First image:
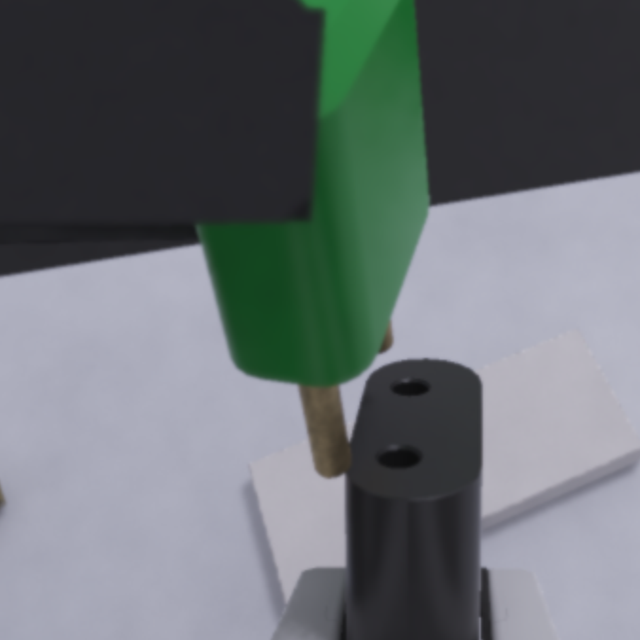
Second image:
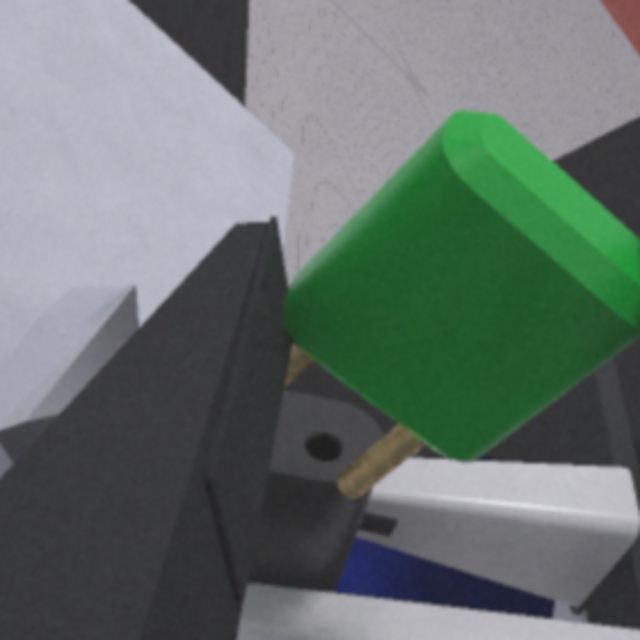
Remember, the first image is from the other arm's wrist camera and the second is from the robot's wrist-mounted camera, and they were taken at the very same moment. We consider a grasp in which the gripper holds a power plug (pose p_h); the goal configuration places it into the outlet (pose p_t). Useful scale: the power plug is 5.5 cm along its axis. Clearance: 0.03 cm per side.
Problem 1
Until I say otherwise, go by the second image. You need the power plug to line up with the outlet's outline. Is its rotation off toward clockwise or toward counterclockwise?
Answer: It's off toward clockwise.

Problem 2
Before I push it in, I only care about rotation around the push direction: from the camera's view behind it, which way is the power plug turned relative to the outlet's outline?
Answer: Clockwise

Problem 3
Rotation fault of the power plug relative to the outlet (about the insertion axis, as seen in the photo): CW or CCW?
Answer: CW

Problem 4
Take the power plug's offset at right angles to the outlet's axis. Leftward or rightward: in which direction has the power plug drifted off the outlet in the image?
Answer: Rightward

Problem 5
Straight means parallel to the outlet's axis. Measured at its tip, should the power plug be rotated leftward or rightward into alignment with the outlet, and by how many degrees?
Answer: Rightward, 24°

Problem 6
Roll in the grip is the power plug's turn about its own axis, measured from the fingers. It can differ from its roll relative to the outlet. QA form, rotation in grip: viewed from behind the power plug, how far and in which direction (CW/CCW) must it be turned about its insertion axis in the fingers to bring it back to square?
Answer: 13° CCW

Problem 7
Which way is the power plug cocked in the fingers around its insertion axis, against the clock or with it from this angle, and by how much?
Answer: With the clock, 13°

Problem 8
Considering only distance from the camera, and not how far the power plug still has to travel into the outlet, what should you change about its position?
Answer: Move it farther from the camera

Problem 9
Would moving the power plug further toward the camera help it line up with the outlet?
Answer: No
